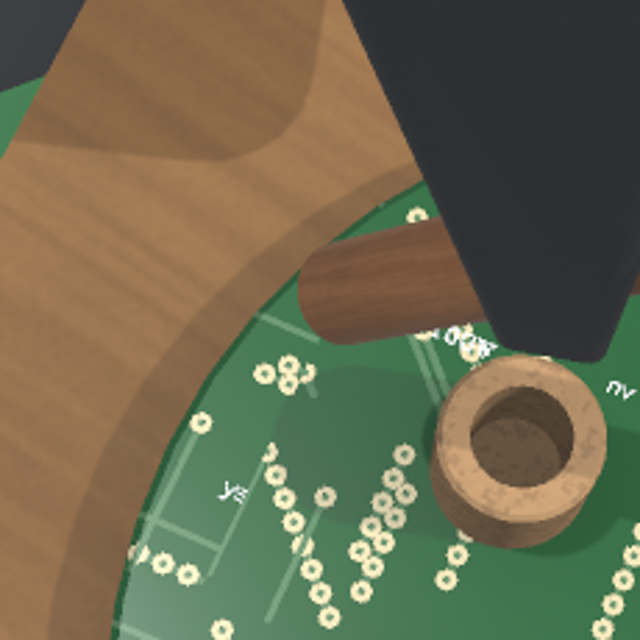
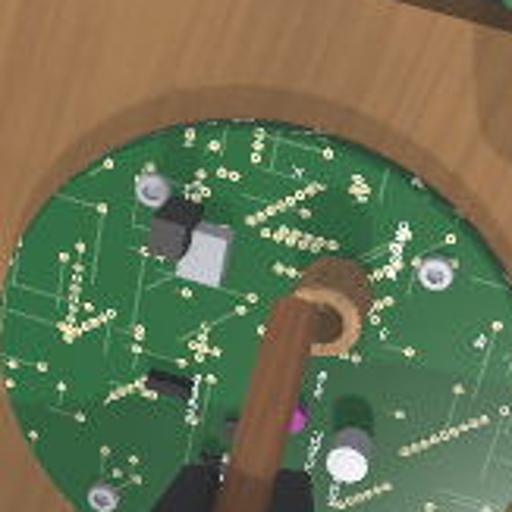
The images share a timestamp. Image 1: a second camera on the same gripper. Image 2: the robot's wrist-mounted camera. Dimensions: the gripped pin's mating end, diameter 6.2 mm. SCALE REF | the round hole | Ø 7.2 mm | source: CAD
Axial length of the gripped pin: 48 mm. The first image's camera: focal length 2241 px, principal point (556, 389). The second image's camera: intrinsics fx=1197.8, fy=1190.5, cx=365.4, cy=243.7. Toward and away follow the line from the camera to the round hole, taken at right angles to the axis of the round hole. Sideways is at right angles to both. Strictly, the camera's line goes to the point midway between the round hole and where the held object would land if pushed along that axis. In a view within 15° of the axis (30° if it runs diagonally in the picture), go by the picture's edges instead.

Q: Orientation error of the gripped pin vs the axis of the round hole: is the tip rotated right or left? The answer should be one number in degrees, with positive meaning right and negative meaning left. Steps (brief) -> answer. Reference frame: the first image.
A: Tip at (342, 293)
10 mm back along its center line: (434, 274)
If it were straight, that would be at (343, 241)
The difference has a component of 92.3 px right
At about 18.1 px/mm, that's 92.3 / 18.1 = 5.1 mm
Its tail end leans asin(5.1 / 10) = 31° that way, so its tip points left
Answer: -31
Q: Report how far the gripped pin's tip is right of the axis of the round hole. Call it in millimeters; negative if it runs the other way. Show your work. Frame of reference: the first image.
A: Tip at (342, 293), round hole at (522, 436)
Gap along the axis ≈ 20.1 mm
Pushed straight in, it lands at (341, 378)
Its miss has a component of 181.4 px left
Scale that way ≈ 14.7 px/mm
Offset = 181.4 / 14.7 = 12.3 mm
Answer: -12.3
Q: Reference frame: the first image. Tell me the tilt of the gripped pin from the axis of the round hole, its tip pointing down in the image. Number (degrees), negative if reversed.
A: -7
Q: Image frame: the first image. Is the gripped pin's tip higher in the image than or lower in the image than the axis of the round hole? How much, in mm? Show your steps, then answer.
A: Tip at (342, 293), round hole at (522, 436)
Gap along the axis ≈ 20.1 mm
Pushed straight in, it lands at (341, 378)
Its miss has a component of 54.6 px up in the image
Scale that way ≈ 14.27 px/mm
Offset = 54.6 / 14.27 = 3.8 mm
Answer: higher, 3.8 mm
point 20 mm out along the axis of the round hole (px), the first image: (549, 361)
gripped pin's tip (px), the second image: (295, 308)
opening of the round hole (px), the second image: (320, 323)
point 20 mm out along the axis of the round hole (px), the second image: (286, 393)
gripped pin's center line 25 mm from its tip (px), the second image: (246, 492)
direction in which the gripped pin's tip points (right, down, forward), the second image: [0.19, -0.82, 0.54]
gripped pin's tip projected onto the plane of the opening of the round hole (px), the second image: (330, 244)
